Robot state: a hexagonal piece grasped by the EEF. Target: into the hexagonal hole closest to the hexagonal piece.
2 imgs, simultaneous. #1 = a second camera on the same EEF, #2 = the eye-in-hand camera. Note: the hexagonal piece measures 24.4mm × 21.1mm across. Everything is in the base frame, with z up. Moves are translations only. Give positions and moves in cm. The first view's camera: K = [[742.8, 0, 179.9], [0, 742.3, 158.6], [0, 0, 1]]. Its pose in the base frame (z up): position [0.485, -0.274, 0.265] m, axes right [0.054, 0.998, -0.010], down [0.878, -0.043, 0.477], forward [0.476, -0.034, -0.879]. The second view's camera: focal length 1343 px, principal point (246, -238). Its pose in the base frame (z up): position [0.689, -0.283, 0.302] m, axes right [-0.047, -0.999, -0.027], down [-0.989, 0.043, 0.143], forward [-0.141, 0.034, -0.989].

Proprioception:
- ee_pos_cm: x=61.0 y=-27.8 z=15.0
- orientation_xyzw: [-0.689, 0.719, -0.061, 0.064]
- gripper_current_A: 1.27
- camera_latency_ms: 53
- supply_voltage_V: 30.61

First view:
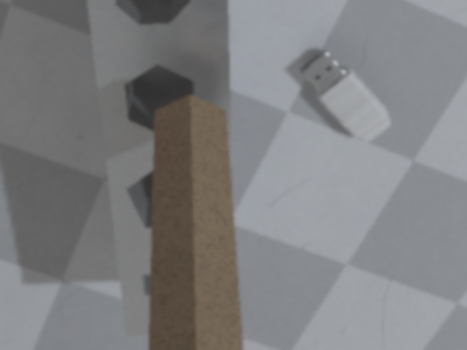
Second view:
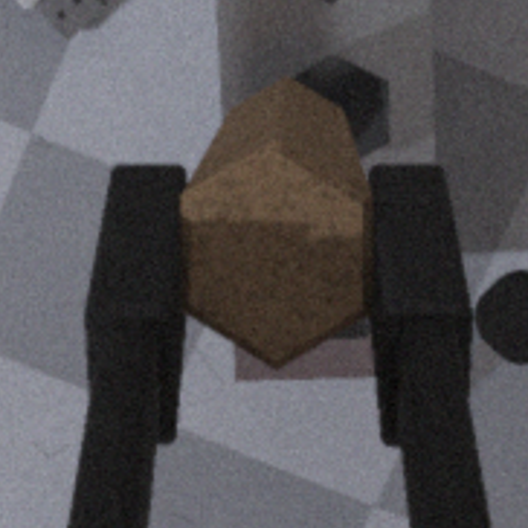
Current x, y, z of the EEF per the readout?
x=61.0 y=-27.8 z=15.0
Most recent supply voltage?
30.61 V
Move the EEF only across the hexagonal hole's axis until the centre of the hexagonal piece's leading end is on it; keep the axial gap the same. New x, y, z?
x=60.9 y=-28.8 z=15.0
